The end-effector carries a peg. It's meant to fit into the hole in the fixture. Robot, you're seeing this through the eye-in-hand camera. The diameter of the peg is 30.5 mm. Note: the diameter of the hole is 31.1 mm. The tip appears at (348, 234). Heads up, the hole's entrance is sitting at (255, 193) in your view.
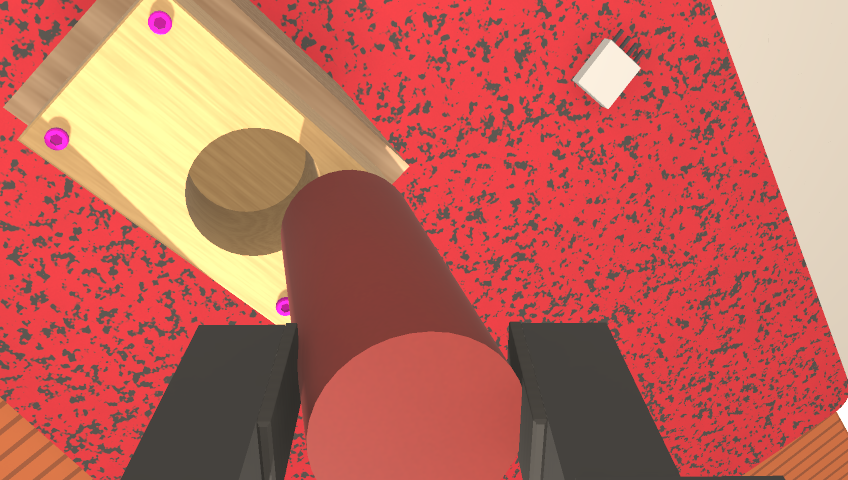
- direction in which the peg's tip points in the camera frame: [-0.21, -0.35, 0.91]
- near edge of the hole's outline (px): (231, 131)
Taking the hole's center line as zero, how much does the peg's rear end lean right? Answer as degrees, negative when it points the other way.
-3
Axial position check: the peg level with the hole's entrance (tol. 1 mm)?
no
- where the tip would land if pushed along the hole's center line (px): (340, 218)
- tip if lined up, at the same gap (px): (259, 209)
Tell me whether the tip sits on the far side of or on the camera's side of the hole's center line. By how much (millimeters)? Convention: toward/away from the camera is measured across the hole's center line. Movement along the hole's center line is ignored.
far side, 12.9 mm
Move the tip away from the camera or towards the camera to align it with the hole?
towards
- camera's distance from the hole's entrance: 18.3 cm
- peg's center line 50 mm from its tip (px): (384, 334)
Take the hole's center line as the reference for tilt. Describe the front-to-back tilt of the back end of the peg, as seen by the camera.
Leaning toward the camera
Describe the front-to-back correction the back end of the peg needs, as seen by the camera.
Leaning away from the camera
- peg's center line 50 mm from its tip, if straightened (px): (400, 341)
